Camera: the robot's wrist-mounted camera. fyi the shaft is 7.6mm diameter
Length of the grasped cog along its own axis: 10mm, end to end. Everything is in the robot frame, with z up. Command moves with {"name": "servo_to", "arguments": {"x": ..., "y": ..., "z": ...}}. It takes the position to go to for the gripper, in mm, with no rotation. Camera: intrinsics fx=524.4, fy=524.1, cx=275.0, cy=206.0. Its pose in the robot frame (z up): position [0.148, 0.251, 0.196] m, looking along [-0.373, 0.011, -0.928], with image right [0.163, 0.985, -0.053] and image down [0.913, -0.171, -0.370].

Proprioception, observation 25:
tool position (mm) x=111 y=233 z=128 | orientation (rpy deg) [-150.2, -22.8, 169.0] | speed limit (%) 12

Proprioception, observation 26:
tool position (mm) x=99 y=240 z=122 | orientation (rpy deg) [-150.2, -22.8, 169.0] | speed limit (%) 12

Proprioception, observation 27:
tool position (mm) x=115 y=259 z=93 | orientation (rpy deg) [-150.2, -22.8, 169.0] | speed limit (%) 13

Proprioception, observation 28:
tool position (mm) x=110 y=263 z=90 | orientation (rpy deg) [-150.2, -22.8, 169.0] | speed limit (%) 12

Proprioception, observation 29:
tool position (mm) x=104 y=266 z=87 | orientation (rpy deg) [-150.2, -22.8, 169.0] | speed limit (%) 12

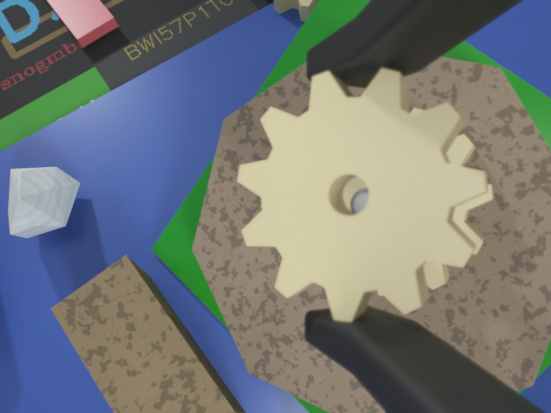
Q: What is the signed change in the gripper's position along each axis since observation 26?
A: x=5 y=26 z=-35
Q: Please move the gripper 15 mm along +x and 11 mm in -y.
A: {"name": "servo_to", "arguments": {"x": 119, "y": 255, "z": 87}}
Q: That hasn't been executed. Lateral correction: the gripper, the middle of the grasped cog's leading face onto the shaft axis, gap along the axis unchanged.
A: {"name": "servo_to", "arguments": {"x": 106, "y": 266, "z": 86}}
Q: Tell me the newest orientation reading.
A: [-150.2, -22.8, 169.0]
